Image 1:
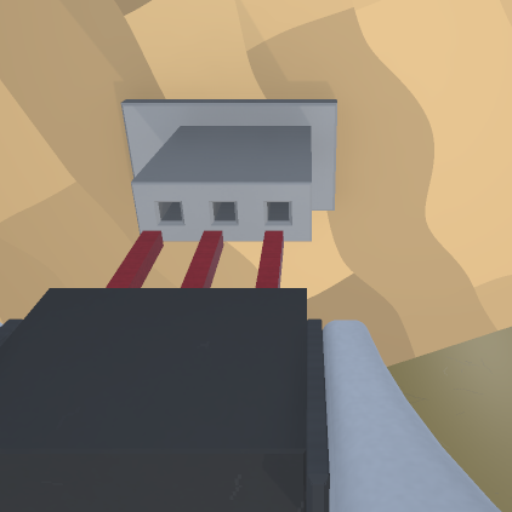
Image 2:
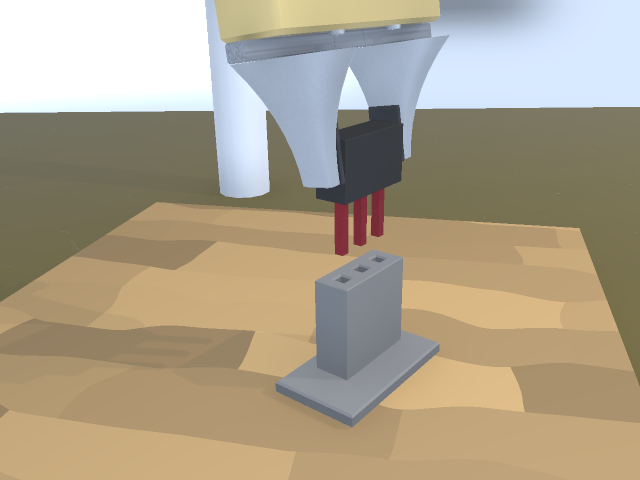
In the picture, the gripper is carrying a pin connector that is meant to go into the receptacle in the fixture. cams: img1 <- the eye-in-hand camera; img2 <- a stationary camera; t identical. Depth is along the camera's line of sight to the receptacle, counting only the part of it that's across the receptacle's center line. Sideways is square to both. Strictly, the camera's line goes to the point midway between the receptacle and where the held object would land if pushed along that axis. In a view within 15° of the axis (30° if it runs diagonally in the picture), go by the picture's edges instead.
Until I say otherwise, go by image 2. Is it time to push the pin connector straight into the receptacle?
Yes. It's lined up and straight, so guide it straight in.

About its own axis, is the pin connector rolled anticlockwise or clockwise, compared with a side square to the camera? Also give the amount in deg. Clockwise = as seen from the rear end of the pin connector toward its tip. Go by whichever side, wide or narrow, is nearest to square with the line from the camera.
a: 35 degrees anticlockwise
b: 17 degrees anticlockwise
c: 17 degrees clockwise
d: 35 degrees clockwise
d

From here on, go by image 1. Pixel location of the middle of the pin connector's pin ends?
[214, 238]

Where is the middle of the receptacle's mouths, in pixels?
[223, 213]

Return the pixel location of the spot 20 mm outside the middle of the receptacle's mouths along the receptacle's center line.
[202, 271]

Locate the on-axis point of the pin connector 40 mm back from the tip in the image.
[139, 445]

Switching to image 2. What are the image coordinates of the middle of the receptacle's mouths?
[360, 268]

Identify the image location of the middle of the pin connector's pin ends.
[360, 243]

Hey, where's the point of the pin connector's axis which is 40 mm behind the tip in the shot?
[360, 142]

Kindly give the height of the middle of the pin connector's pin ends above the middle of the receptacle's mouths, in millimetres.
10.2 mm

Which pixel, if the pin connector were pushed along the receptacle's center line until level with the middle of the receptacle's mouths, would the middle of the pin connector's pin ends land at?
[359, 267]

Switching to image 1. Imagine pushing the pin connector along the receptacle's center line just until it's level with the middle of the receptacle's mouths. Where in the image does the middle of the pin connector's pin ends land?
[223, 212]
